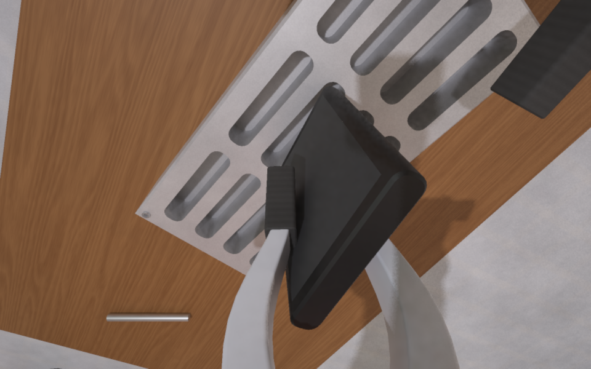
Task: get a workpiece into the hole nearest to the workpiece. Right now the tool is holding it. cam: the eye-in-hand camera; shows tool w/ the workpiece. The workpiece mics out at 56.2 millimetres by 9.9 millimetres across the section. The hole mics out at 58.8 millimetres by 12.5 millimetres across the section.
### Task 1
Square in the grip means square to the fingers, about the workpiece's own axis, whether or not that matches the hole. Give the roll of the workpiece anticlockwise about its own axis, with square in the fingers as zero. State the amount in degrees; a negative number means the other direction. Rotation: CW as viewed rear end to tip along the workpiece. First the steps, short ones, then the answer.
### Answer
Across its tip, its midline runs from [282, 181] to [334, 89]
Square in the fingers, that would run from [307, 185] to [306, 83]
So it's rolled about 29° clockwise
So: -29
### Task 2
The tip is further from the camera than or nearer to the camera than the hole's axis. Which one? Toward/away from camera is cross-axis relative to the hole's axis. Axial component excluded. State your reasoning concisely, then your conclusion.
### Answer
Tip at [306, 138], hole at [300, 128]
Gap along the axis ≈ 7.8 mm
Pushed straight in, it lands at [306, 132]
Its miss has a component of 4.0 px further from the camera
Scale that way ≈ 1.78 px/mm
Offset = 4.0 / 1.78 = 2.2 mm
So: further
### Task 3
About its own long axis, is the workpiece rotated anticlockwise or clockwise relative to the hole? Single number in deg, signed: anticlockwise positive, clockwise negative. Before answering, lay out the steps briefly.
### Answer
Across its tip, its midline runs from [282, 181] to [334, 89]
Matched to the hole, that would run from [272, 175] to [344, 96]
So it's rolled about 13° anticlockwise
So: 13
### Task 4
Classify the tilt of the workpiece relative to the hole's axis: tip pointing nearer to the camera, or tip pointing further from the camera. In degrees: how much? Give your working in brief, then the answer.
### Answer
If it were straight, the workpiece would be seen about 24° from end-on
It's seen about 22° from end-on
Its rear end leans 24 - 22 = 2° nearer to the camera, so its tip points further from the camera
So: 2 degrees further
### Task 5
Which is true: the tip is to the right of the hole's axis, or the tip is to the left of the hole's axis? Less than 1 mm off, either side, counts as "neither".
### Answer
right
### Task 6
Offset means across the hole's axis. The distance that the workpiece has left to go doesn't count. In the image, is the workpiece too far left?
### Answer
No
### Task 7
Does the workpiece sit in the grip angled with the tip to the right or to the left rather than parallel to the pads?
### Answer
left
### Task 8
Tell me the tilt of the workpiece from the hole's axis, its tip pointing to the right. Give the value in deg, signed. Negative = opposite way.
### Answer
-5
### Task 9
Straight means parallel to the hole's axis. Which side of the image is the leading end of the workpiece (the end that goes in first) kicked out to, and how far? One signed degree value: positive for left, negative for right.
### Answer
5°
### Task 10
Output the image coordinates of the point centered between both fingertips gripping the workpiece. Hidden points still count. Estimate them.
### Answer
[318, 177]
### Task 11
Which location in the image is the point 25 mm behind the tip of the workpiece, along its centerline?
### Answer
[314, 158]
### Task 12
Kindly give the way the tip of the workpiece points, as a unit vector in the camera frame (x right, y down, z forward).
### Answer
[-0.10, -0.48, 0.87]
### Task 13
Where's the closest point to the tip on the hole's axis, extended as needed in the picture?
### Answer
[301, 134]
